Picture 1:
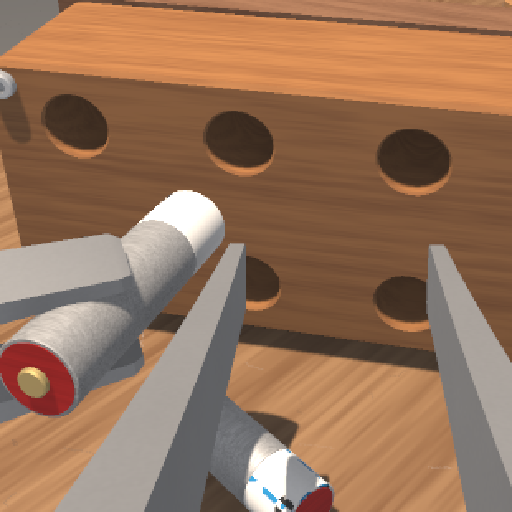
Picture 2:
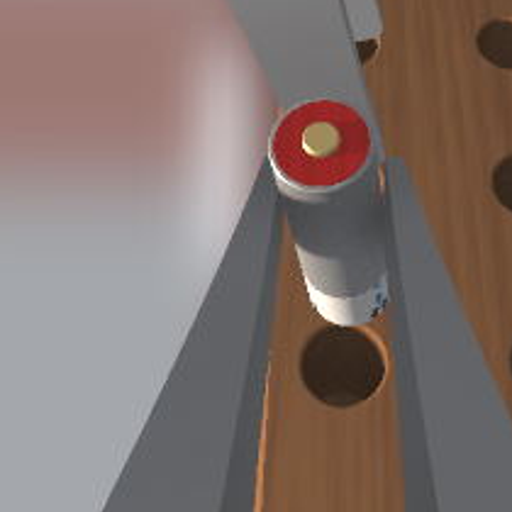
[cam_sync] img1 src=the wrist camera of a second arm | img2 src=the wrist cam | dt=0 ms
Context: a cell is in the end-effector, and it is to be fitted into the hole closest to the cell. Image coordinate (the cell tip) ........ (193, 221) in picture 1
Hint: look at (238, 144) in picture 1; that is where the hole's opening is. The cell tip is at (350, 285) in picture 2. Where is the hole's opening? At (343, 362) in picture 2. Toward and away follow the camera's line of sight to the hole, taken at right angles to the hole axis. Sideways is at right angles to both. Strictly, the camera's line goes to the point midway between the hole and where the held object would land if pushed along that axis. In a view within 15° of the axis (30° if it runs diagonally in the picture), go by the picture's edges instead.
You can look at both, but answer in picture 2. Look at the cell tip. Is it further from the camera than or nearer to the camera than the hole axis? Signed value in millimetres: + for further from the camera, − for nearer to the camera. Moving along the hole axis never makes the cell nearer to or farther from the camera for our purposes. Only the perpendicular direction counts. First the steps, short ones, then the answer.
Picture 2: tip at (350, 285), hole at (343, 362)
Picture 1: tip at (193, 221), hole at (238, 144)
Let g be the gap along the axis, d the offset away from picture 2's camera, and s the offset to the right in picture 2
s ≈ 0.8 mm
In picture 2 it looks 12.5 mm out along the axis: 0.4 g + 0.92 d = 12.5
In picture 1 it looks 17.9 mm out along the axis: 0.58 g - 0.4 d + 0.71 s = 17.9
Solving: g = 30.2 mm, d = 0.5 mm
Final answer: 0.5

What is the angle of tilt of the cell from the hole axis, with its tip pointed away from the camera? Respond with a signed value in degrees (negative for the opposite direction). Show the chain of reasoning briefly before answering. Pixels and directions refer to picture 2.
If it were straight, the cell would be seen about 28° from end-on
It's seen about 22° from end-on
Its tail end leans 28 - 22 = 6° nearer to the camera, so its tip points further from the camera
Final answer: 6
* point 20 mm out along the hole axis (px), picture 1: (208, 190)
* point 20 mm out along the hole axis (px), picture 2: (345, 314)
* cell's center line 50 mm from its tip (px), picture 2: (321, 142)
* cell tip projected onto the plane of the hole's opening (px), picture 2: (347, 361)
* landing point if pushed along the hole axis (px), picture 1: (240, 147)

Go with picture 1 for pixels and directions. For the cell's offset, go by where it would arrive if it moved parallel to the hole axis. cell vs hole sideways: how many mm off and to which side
0.7 mm, right

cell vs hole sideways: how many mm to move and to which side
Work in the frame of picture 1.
0.7 mm, left
